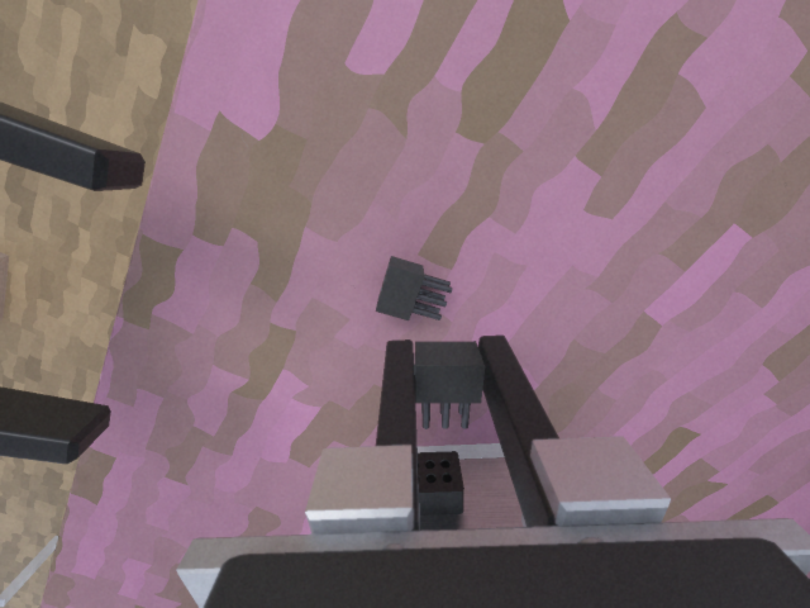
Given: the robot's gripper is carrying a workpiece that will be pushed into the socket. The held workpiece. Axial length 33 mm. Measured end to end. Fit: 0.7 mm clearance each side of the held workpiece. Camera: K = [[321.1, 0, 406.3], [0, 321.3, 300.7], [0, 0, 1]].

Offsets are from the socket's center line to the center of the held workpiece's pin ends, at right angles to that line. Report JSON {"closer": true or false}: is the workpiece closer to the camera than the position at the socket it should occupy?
{"closer": true}

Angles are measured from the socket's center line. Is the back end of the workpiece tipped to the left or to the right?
right

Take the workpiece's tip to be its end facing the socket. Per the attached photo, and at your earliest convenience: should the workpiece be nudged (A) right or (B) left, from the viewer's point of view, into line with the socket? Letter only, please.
B
